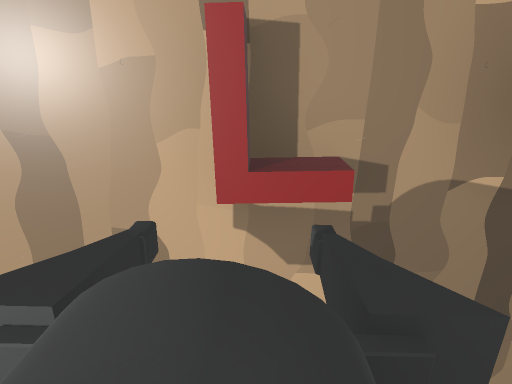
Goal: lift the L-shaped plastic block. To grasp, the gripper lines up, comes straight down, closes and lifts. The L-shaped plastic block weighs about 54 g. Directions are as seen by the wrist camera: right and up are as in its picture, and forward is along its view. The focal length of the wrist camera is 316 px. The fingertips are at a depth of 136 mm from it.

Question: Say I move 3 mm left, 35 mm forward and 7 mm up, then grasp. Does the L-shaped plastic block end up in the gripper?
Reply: No
